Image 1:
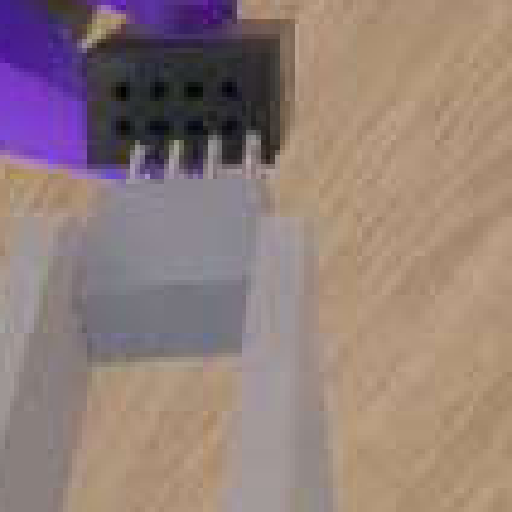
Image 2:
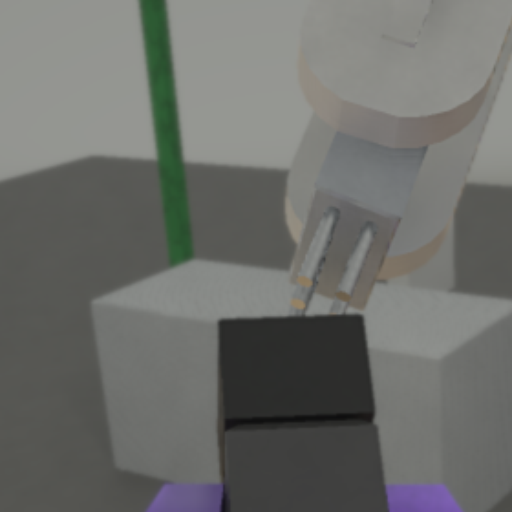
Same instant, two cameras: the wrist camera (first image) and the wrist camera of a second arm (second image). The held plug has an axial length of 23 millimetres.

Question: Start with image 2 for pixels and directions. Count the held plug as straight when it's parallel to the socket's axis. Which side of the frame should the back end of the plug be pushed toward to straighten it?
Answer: Left

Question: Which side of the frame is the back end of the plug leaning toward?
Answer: Right

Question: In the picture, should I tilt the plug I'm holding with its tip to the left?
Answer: No

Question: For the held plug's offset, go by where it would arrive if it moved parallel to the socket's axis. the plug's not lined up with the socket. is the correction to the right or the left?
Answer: to the left

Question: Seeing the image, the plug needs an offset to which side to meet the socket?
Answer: The left

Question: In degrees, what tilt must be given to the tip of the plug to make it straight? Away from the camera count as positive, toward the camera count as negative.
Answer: +3.7°

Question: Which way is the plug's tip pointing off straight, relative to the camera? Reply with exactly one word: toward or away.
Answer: toward

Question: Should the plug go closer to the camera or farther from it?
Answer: Closer

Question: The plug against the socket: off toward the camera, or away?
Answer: away
